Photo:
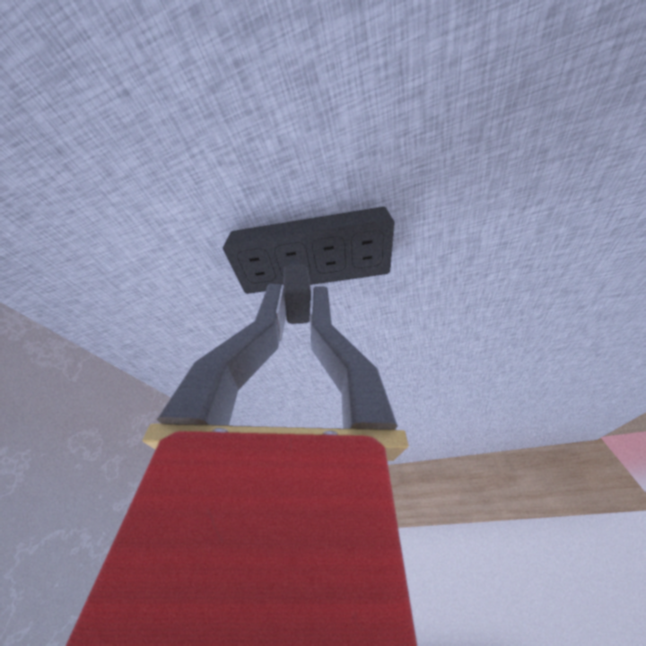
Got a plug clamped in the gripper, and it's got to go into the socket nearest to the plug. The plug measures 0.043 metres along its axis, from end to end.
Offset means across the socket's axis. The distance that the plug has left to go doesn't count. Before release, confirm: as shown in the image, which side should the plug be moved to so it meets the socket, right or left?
Left
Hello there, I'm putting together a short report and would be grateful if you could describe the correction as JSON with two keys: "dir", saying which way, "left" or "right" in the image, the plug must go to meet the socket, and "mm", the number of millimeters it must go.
{"dir": "left", "mm": 1.6}
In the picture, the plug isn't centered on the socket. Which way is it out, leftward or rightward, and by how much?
Rightward, 1.6 mm
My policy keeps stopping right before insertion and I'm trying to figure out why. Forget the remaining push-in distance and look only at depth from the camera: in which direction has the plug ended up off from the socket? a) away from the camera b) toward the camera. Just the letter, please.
b
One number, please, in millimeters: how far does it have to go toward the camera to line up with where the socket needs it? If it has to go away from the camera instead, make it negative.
-1.9 mm
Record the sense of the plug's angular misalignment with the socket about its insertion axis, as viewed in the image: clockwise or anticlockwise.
clockwise
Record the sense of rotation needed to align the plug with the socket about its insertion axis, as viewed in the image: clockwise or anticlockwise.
anticlockwise
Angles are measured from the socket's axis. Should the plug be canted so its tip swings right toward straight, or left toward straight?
Right
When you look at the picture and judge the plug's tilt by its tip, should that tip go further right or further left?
The tip should go further right.
